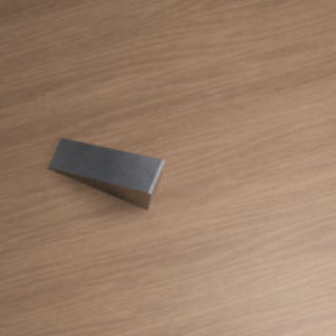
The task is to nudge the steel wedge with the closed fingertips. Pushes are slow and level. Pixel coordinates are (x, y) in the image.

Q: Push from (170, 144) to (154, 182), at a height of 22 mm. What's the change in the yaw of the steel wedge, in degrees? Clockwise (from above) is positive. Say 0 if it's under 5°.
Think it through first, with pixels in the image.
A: In the image, it goes mostly down.
The center of mass is at (118, 174).
The push's line passes right of the center of mass.
Pushing down, right of the center of mass, turns it clockwise.
Answer: 17
